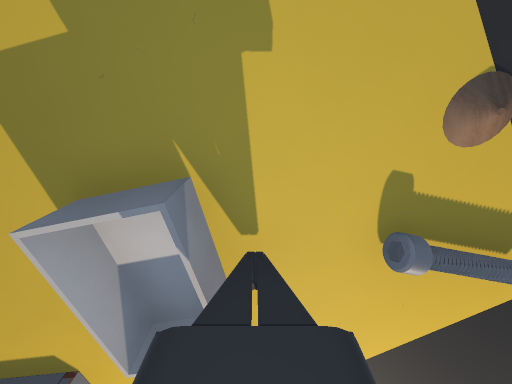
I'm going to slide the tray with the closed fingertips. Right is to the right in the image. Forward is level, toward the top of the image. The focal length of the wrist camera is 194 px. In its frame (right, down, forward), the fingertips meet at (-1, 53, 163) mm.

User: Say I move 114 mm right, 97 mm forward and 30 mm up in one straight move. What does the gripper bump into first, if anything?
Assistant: Nothing

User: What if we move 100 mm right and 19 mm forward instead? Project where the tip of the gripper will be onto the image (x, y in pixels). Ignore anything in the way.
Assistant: (380, 235)

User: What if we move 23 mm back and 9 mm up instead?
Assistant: (255, 283)

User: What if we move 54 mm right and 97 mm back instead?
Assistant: (307, 330)

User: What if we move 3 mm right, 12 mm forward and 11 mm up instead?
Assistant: (258, 252)

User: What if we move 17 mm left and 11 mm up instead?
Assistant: (233, 264)
